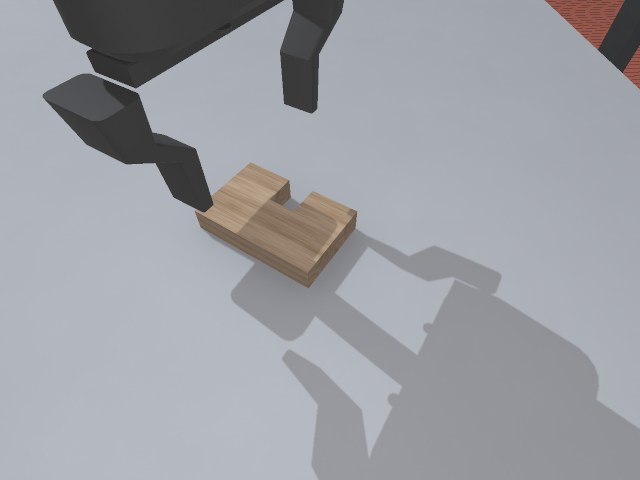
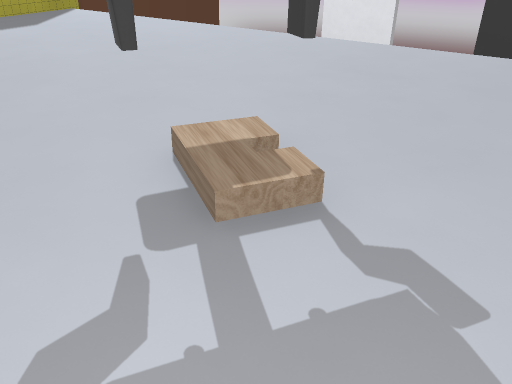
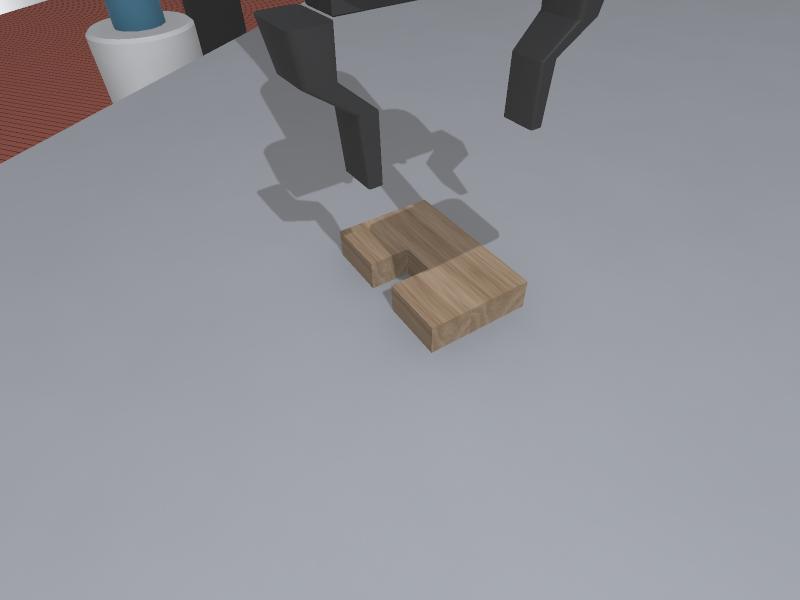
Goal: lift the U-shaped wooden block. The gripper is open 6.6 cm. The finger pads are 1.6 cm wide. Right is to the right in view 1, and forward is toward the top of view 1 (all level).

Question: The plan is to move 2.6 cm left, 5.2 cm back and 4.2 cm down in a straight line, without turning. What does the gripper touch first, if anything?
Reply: Nothing
